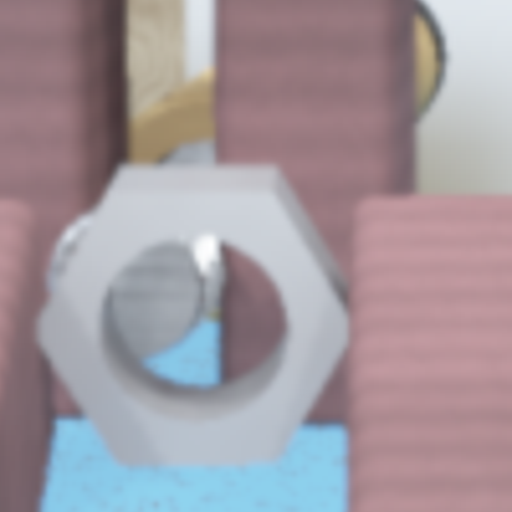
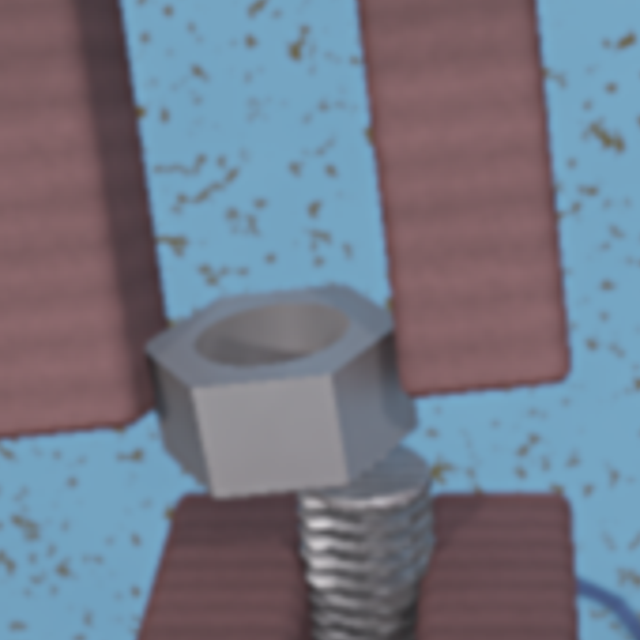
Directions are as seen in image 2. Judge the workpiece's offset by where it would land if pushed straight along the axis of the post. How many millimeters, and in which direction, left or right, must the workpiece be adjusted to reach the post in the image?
4.0 mm, right

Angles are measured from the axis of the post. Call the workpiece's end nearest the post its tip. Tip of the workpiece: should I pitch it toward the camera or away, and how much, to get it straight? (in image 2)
Away, 2°

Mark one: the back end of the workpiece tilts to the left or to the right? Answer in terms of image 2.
left

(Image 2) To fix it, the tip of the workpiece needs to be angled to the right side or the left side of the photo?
It needs to be angled to the left side.

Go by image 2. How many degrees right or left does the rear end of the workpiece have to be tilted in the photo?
6° right.
